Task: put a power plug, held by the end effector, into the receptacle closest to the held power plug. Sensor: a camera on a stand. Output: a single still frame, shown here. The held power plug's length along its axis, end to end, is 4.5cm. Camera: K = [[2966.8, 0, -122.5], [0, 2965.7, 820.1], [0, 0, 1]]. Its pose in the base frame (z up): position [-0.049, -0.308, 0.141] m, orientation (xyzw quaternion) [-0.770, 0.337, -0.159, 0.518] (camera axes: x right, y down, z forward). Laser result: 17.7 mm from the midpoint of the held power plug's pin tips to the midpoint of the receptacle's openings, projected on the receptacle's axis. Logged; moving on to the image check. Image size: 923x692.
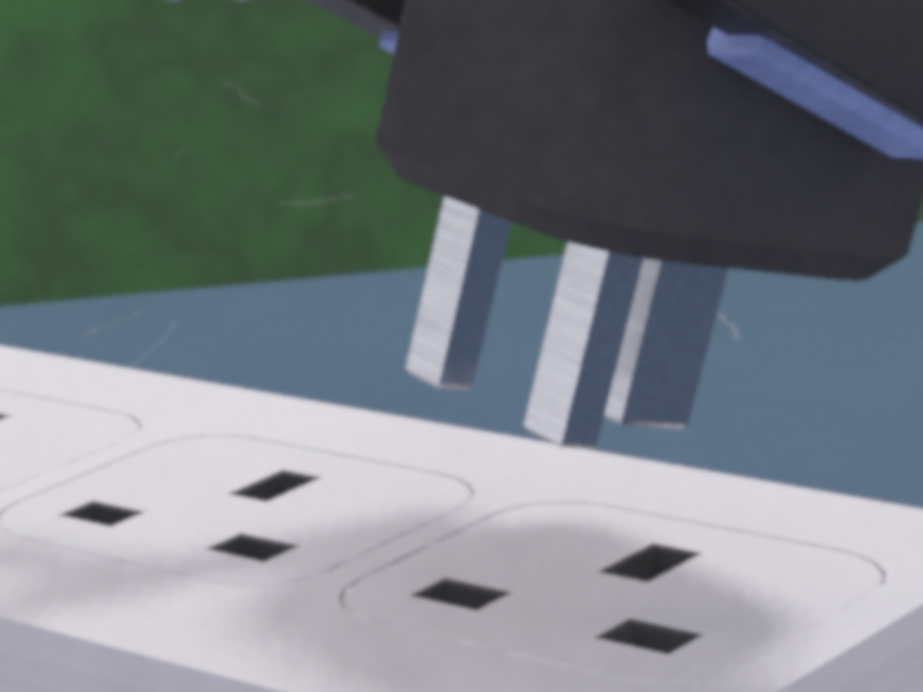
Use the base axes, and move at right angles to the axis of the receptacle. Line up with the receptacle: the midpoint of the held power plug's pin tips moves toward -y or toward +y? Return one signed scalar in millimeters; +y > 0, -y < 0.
-2.0

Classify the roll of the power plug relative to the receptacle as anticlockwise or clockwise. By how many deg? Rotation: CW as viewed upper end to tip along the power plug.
23 deg clockwise

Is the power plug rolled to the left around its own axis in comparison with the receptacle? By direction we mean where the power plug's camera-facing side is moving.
yes

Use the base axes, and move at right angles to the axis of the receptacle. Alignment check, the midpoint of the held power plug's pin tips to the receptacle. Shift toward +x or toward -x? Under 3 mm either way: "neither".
neither

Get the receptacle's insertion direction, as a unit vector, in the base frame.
[0.00, 0.00, -1.00]

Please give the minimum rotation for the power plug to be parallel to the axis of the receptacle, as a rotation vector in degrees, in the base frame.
[-7, -14, 0]

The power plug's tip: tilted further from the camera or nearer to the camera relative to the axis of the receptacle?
nearer

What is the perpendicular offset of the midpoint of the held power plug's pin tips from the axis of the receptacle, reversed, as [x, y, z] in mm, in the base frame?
[1.9, -2.0, 0.0]

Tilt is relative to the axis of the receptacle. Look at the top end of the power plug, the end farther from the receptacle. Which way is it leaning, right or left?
Right

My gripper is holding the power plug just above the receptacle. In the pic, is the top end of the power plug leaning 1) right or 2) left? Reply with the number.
1
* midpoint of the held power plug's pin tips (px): [578, 417]
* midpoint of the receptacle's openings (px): [608, 584]
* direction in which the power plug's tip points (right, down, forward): [-0.16, 0.93, 0.34]
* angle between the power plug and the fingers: 73 deg
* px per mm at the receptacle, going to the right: 10.3
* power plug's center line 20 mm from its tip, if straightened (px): [577, 215]
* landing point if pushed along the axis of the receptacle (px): [579, 587]
